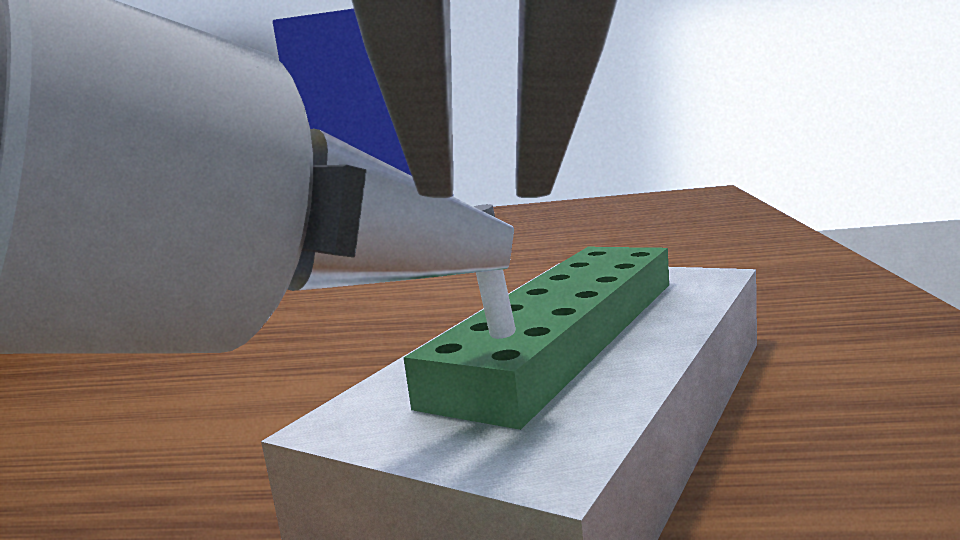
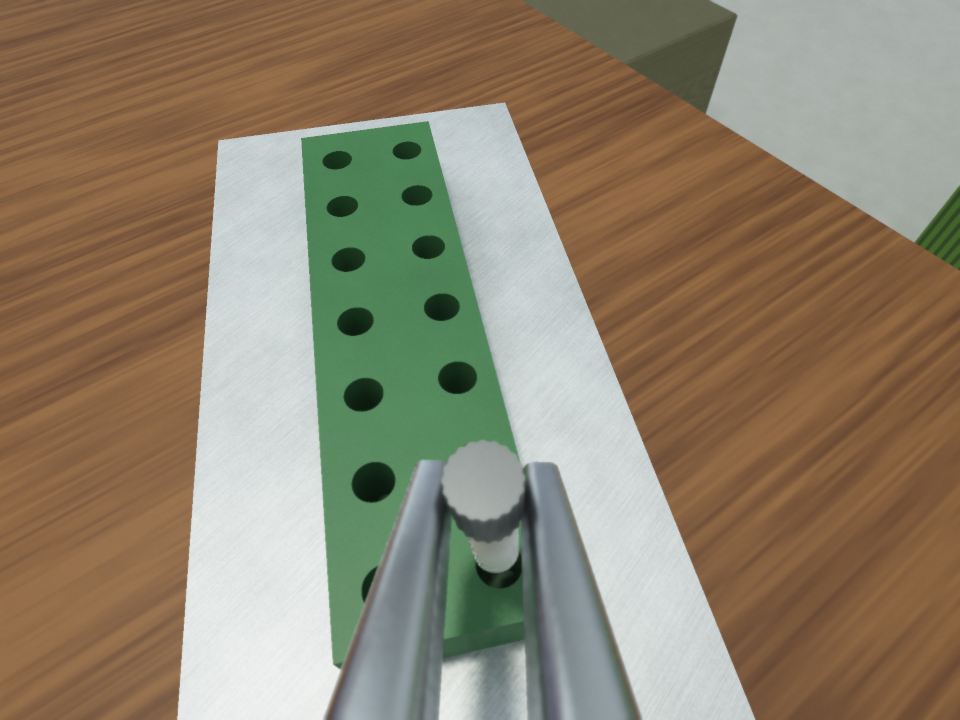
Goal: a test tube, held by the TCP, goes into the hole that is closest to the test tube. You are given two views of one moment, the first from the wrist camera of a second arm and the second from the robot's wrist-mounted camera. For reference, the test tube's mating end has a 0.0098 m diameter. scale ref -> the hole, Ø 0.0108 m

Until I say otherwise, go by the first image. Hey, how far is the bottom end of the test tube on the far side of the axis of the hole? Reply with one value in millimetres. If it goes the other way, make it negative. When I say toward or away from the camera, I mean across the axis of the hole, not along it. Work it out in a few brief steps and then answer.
The first image: lower end at [503, 333], hole at [505, 354]
The second image: lower end at [495, 550], hole at [499, 563]
Let g be the gap along the axis, d the offset away from the first image's camera, and s the offset to the right in the first image
s ≈ -0.1 mm
In the first image it looks 7.8 mm out along the axis: 0.93 g + 0.36 d = 7.8
In the second image it looks -0.8 mm across the axis (right is positive): -0.73 d + 0.68 s = -0.8
Solving: g = 8.0 mm, d = 1.0 mm
Answer: 1.0
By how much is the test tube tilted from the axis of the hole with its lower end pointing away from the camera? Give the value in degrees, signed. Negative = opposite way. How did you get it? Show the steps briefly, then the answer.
Lower end at [503, 333]
20 mm back along its center line: [492, 283]
If it were straight, that would be at [497, 281]
The difference has a component of 0.5 px toward the camera
At about 0.71 px/mm, that's 0.5 / 0.71 = 0.7 mm
Its rear end leans asin(0.7 / 20) = 2° that way, so its lower end points away from the camera
Answer: 2
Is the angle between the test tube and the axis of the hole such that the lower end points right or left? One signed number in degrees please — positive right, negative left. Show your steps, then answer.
Lower end at [503, 333]
20 mm back along its center line: [492, 283]
If it were straight, that would be at [497, 281]
The difference has a component of 5.5 px left
At about 2.76 px/mm, that's 5.5 / 2.76 = 2.0 mm
Its rear end leans asin(2.0 / 20) = 6° that way, so its lower end points right
Answer: 6
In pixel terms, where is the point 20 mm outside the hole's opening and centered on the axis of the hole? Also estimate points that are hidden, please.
[500, 303]
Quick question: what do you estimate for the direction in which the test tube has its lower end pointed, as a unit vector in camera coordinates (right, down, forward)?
[0.21, 0.94, 0.27]
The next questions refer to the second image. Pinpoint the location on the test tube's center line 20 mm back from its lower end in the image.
[491, 526]
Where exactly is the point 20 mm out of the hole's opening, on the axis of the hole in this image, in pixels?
[500, 534]
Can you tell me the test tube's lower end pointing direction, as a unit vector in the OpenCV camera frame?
[0.06, 0.49, 0.87]
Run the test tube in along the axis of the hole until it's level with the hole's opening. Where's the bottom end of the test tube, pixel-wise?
[495, 561]
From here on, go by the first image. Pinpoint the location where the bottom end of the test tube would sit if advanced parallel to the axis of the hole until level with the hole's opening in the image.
[505, 354]
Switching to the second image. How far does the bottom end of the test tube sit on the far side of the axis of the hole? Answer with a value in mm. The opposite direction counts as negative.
0.6
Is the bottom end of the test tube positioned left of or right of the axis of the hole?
Left
